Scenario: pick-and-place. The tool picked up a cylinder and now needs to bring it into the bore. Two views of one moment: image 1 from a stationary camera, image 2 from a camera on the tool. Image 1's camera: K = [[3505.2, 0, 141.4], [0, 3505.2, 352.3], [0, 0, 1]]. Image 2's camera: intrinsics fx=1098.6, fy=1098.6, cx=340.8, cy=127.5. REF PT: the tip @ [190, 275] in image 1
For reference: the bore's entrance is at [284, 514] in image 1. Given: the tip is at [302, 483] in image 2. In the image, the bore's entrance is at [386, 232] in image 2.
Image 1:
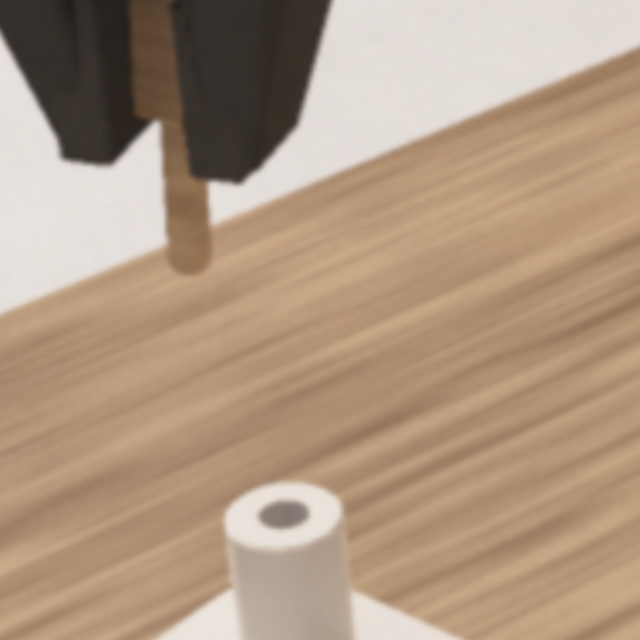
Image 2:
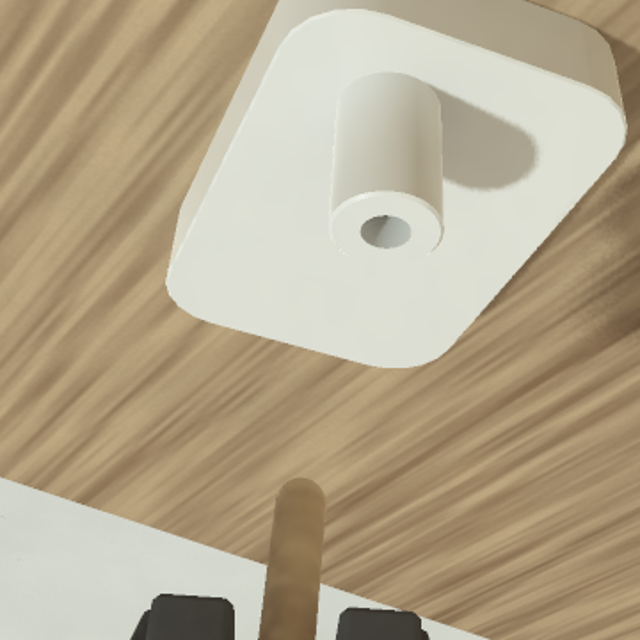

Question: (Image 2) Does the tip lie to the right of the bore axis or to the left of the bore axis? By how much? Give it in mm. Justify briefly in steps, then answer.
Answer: Tip at [302, 483], bore at [386, 232]
Gap along the axis ≈ 30.4 mm
Pushed straight in, it lands at [321, 235]
Its miss has a component of 64.5 px to the left
Scale that way ≈ 8.73 px/mm
Offset = 64.5 / 8.73 = 7.4 mm
Answer: left, 7.4 mm
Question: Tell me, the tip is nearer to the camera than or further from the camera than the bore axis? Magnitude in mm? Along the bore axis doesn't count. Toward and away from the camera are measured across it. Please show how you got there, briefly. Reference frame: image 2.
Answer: Image 2: tip at [302, 483], bore at [386, 232]
Image 1: tip at [190, 275], bore at [284, 514]
Let g be the gap along the axis, d the offset away from image 2's camera, and s the offset to the right in image 2
s ≈ -7.4 mm
In image 2 it looks 24.0 mm out along the axis: 0.77 g + 0.64 d + 0.02 s = 24.0
In image 1 it looks 26.4 mm out along the axis: 0.83 g - 0.51 d - 0.23 s = 26.4
Solving: g = 30.4 mm, d = 1.1 mm
Answer: further, 1.1 mm
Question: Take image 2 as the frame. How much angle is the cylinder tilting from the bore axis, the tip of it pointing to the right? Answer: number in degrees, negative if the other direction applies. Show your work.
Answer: Tip at [302, 483]
10 mm back along its center line: [293, 578]
If it were straight, that would be at [294, 588]
The difference has a component of 1.8 px to the left
At about 11.29 px/mm, that's 1.8 / 11.29 = 0.2 mm
Its back end leans asin(0.2 / 10) = 1° that way, so its tip points to the right
Answer: 1
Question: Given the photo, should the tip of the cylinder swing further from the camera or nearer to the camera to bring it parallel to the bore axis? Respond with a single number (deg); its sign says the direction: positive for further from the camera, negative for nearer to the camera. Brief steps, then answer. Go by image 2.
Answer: If it were straight, the cylinder would be seen about 63° from end-on
It's seen about 54° from end-on
Its back end leans 63 - 54 = 9° nearer to the camera, so its tip points further from the camera
Answer: -9
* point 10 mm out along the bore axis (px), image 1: [276, 438]
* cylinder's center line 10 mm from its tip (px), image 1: [185, 186]
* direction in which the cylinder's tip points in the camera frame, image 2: [0.06, -0.58, 0.81]
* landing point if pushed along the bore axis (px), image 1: [218, 511]
